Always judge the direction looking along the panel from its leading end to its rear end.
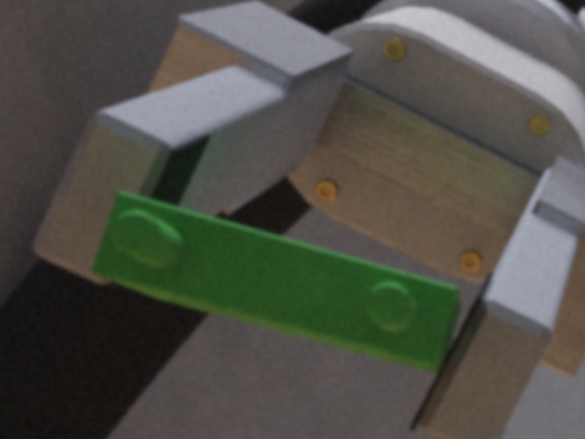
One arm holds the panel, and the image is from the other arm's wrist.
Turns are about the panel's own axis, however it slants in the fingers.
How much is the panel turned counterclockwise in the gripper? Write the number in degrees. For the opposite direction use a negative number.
10
